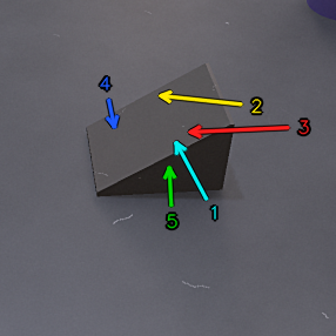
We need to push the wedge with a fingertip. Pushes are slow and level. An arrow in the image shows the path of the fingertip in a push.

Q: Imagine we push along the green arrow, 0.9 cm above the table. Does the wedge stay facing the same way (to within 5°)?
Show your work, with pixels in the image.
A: The push goes from (171, 205) to (169, 168).
In the image, it goes mostly up.
The center of mass is at (171, 137). Projected to the push's height, it's at (170, 145).
The push's line passes through the center of mass.
Pushing up, through the center of mass, slides it with almost no turn.
Answer: Yes.
